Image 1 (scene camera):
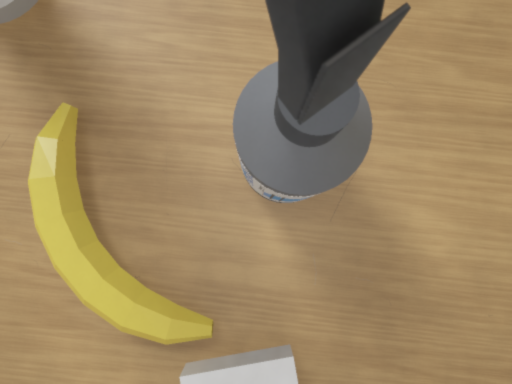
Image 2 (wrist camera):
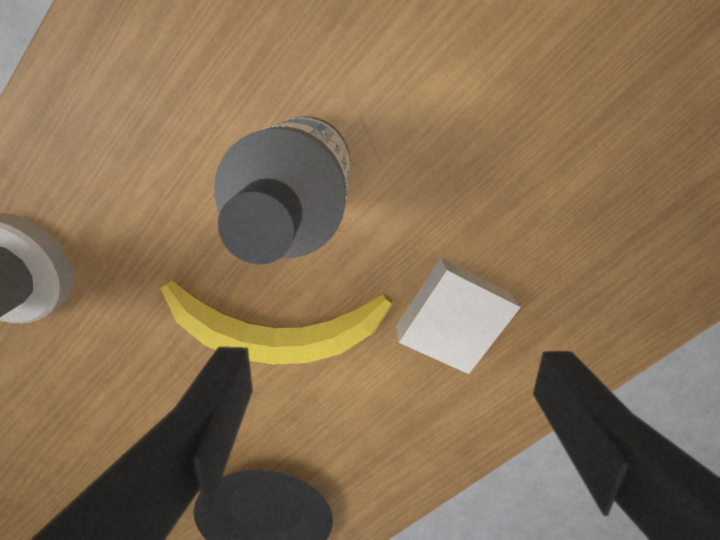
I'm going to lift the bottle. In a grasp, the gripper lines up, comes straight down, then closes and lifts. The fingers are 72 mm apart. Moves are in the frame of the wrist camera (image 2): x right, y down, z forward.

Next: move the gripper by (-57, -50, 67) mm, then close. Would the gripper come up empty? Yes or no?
No
